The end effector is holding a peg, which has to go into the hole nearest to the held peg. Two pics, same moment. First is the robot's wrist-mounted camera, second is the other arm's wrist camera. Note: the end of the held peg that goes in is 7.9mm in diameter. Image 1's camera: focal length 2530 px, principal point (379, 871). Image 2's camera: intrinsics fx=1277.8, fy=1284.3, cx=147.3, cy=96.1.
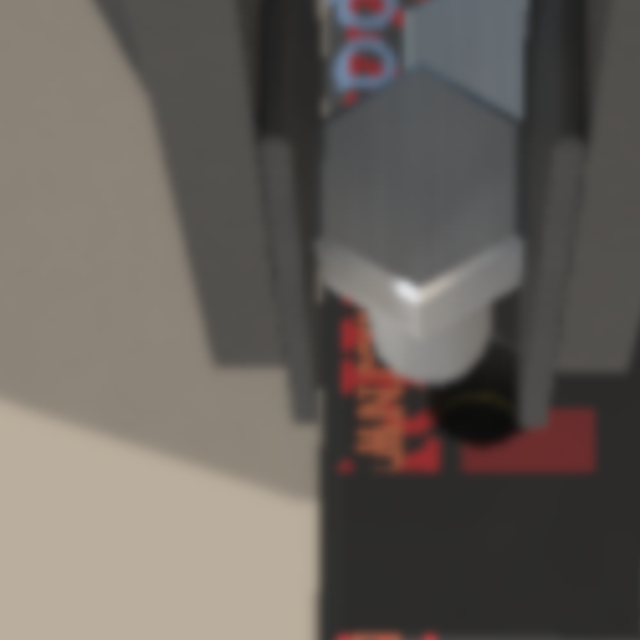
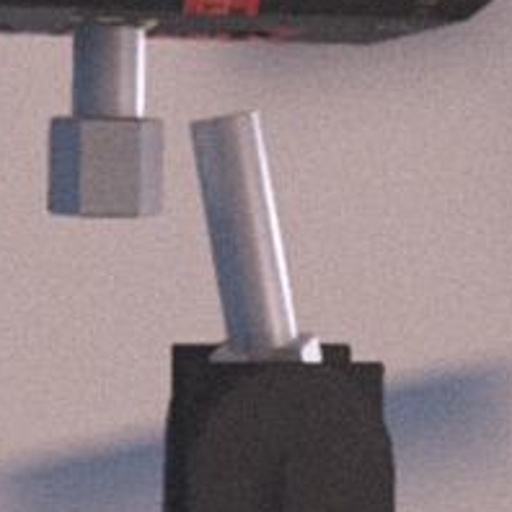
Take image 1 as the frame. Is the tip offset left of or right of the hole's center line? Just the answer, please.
left

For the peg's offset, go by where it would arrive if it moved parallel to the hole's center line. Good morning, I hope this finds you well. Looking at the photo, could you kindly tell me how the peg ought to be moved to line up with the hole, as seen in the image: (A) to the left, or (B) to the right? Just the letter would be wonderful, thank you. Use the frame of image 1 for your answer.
B
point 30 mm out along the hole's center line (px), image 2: (236, 303)
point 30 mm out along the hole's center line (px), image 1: (494, 203)
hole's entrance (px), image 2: (240, 34)

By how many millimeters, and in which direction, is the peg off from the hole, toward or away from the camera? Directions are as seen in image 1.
1.1 mm away from the camera

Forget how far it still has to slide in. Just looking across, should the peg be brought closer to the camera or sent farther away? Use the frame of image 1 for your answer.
closer
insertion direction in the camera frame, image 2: [0.02, -1.00, 0.04]

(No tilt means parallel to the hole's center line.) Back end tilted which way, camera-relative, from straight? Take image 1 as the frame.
Toward the camera.

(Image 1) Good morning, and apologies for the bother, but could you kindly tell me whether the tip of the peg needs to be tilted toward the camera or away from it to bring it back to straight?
Toward
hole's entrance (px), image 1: (480, 391)
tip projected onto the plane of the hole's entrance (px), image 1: (429, 375)
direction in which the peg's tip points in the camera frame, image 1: [0.04, -0.01, 1.00]
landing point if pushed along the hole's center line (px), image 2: (223, 36)
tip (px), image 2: (222, 116)
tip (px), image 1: (430, 323)
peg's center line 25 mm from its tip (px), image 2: (260, 331)

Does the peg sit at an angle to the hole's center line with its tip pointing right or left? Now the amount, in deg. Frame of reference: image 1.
right, 1°
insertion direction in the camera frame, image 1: [0.01, 0.19, 0.98]
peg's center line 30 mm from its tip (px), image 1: (421, 213)
